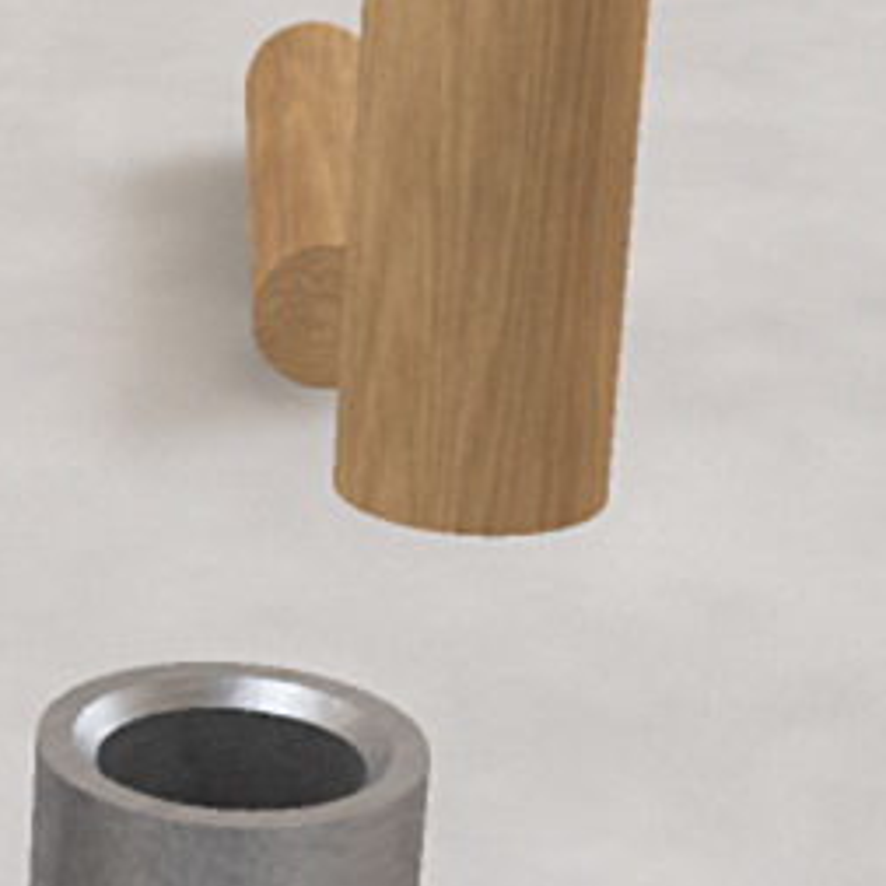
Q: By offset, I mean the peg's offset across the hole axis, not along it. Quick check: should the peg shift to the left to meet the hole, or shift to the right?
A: It should shift to the left.

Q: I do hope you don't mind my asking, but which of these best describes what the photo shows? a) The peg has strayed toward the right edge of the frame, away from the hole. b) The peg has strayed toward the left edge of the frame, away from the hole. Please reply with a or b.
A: a

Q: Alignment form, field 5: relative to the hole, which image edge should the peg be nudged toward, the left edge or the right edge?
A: Left edge

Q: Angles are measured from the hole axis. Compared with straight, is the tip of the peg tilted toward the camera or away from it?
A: The tip is tilted 2° toward the camera.

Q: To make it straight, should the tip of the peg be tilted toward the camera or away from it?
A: The tip should be tilted 2° away from the camera.
